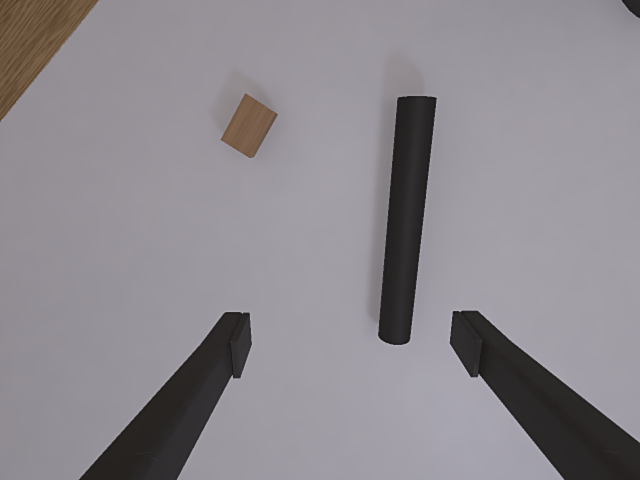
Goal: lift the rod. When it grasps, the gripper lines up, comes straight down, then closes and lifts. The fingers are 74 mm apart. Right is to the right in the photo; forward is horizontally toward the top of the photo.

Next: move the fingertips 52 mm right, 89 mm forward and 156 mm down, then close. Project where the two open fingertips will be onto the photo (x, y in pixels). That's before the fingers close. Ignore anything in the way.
[357, 108] and [459, 107]

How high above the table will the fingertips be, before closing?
12 mm

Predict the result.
It's held firmly, and lifts cleanly.

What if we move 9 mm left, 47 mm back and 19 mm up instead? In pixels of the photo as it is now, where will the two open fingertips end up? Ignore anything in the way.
[222, 471] and [430, 471]

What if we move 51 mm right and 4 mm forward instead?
[388, 319] and [590, 318]

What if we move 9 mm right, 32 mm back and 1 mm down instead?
[278, 398] and [463, 397]

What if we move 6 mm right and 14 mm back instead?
[269, 360] and [463, 359]

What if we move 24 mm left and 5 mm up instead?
[182, 335] and [389, 333]

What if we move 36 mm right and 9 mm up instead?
[349, 341] and [563, 340]

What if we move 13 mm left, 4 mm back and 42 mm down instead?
[241, 291] and [392, 290]
